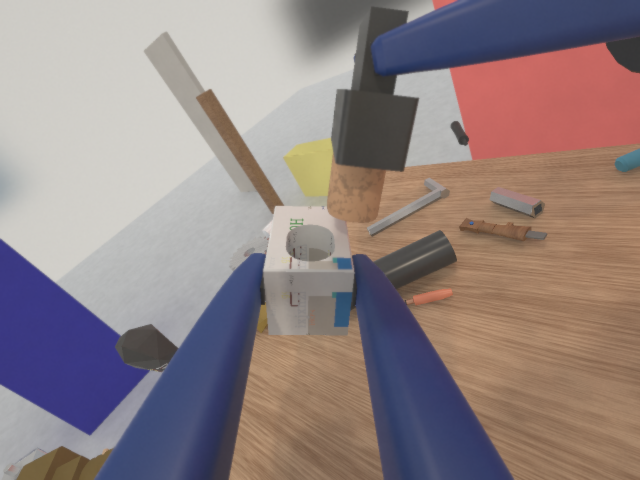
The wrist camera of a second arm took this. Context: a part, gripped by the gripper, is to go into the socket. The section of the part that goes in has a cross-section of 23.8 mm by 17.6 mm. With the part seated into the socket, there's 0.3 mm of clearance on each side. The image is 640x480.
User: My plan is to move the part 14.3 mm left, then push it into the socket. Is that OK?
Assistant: No. Tilt the part's rear end 4° left and 11° closer to the camera, pivoting on its leading end. Turn it 2° counterclockwise, as seen from its rear end. Then make that move, and slide it straight in.
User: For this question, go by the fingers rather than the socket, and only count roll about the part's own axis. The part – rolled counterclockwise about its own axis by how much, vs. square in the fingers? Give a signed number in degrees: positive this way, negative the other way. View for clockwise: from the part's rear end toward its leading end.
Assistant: -2
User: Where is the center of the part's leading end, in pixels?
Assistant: [351, 211]
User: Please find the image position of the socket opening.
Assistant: [310, 241]
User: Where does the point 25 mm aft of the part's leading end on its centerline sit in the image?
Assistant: [362, 138]
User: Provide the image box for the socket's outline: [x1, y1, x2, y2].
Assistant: [285, 224, 334, 261]
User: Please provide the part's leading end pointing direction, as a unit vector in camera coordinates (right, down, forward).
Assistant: [-0.11, 0.91, 0.40]
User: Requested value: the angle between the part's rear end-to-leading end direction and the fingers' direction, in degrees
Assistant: 70
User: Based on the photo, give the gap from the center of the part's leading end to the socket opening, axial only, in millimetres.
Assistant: 13.8
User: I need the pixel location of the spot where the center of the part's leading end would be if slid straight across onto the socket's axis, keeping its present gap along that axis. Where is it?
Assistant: [310, 209]
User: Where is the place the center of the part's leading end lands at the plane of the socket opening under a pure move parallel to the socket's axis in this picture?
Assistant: [348, 242]
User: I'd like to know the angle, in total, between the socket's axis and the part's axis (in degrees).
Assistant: 12
